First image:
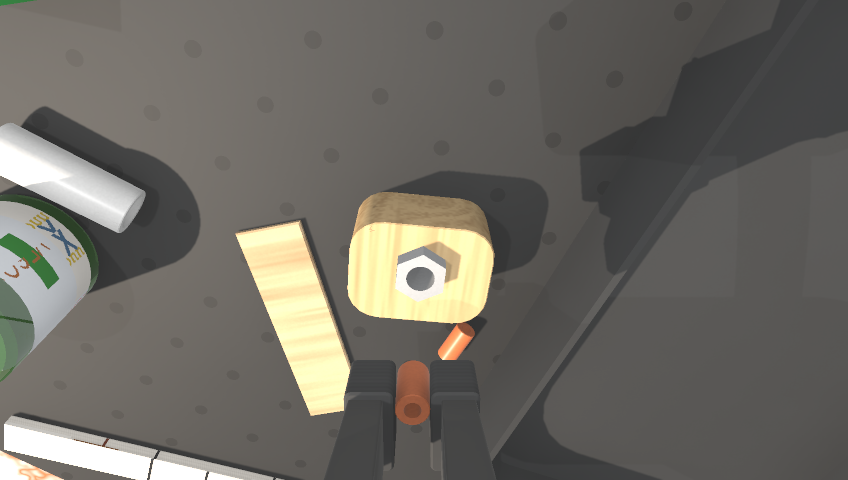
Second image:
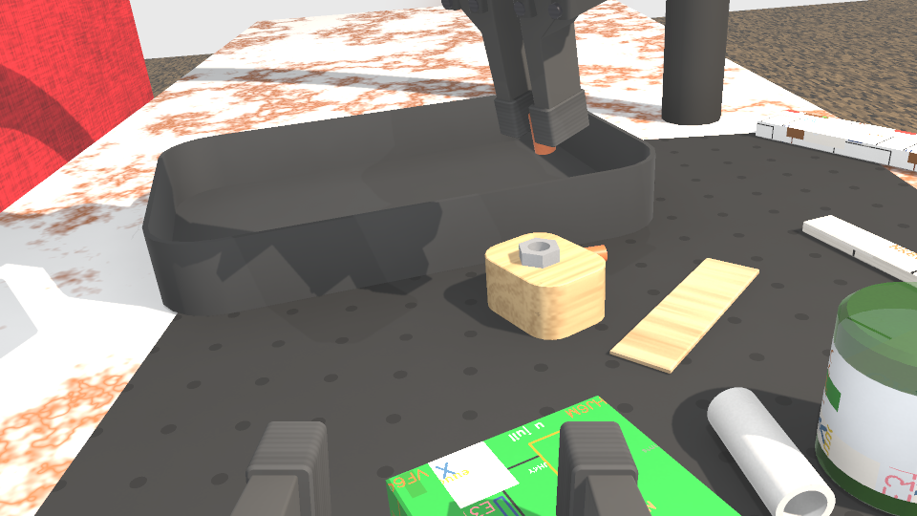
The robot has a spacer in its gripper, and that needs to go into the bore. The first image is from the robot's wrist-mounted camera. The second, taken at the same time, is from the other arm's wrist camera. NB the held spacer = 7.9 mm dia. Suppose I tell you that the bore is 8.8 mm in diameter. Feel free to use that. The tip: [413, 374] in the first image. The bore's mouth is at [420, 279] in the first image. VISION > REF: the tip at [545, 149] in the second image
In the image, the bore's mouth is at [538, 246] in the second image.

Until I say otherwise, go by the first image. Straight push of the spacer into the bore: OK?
No. Tilt the spacer's rear end 11 degrees to the far side, pivoting on its tip. Move the spacer 1.6 mm right and 3.2 mm to the near side. Then push it straight in.
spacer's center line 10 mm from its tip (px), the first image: [412, 397]
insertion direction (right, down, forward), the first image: [0.00, -0.48, 0.88]
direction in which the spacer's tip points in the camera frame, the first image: [-0.01, -0.30, 0.95]
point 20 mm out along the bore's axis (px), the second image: [537, 199]
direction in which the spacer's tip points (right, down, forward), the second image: [0.22, 0.82, 0.53]
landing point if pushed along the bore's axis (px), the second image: [547, 245]
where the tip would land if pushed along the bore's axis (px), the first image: [415, 287]
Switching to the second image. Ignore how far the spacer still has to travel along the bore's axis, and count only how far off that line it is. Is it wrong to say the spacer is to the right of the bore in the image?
No
